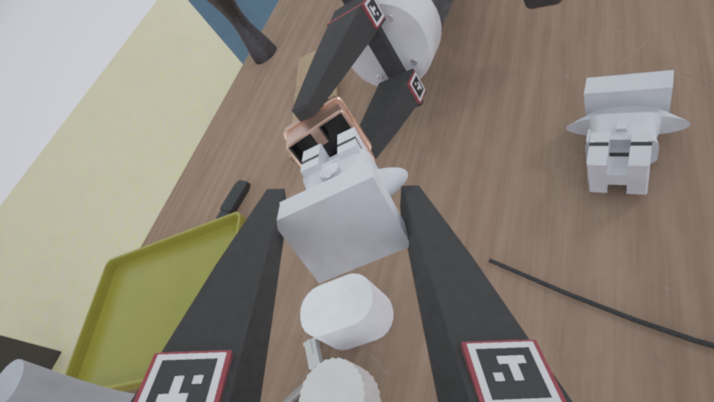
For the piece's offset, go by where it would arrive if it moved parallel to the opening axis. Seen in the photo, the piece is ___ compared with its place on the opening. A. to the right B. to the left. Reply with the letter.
A
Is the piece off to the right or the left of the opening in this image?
The right
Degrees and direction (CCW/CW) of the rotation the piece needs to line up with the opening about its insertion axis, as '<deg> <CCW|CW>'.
5 CCW
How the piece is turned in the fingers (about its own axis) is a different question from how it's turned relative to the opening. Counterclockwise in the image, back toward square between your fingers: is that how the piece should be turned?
No
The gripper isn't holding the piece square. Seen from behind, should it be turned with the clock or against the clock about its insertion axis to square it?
It should be turned with the clock.
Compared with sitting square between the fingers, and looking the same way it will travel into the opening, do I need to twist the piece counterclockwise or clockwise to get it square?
clockwise
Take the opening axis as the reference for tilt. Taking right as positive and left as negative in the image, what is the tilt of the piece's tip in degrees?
7°
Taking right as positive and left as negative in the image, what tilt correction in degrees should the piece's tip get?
-7°
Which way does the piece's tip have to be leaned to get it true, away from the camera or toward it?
Away
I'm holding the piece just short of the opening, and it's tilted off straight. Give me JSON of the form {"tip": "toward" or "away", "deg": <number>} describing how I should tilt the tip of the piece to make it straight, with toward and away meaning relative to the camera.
{"tip": "away", "deg": 3}
